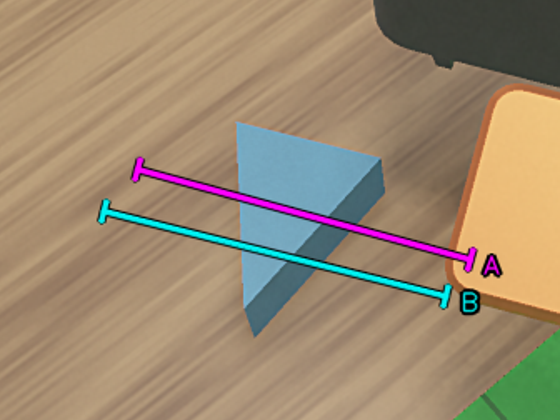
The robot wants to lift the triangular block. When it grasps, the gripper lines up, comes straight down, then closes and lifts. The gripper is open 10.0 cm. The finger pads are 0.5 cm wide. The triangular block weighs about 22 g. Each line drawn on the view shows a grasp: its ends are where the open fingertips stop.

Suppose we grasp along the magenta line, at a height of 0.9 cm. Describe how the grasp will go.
It's held firmly, and lifts cleanly.
